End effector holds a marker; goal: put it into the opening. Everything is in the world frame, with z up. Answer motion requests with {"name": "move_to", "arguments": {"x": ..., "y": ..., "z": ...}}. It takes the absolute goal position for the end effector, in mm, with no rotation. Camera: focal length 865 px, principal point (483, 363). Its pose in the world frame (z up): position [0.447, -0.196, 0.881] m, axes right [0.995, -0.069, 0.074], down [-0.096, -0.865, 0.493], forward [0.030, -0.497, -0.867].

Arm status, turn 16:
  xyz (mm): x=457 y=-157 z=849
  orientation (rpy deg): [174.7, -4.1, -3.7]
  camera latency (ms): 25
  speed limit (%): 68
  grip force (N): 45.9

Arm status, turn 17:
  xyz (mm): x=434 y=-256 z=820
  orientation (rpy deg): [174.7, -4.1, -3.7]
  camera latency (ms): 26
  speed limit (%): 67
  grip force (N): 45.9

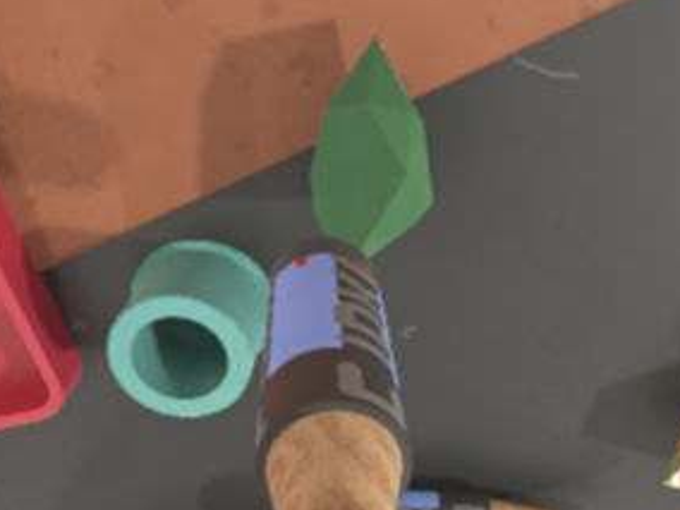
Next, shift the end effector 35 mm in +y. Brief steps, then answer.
Now at x=434 y=-256 z=820
Move by x=0 y=35 z=0
x: 434 + 0 = 434
y: -256 + 35 = -221
z: 820 + 0 = 820
So: {"name": "move_to", "arguments": {"x": 434, "y": -221, "z": 820}}
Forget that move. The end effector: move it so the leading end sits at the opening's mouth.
{"name": "move_to", "arguments": {"x": 398, "y": -280, "z": 798}}
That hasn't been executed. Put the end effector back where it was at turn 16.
{"name": "move_to", "arguments": {"x": 457, "y": -157, "z": 849}}
